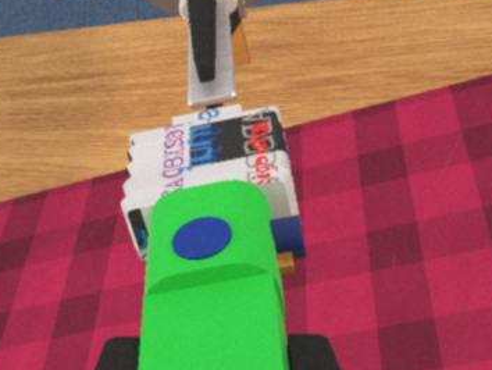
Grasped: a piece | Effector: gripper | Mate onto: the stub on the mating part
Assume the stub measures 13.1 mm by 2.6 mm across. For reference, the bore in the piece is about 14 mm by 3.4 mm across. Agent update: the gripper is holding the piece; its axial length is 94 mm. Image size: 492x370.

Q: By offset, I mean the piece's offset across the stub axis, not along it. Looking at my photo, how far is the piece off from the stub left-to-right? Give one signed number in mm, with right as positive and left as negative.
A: -1.1 mm
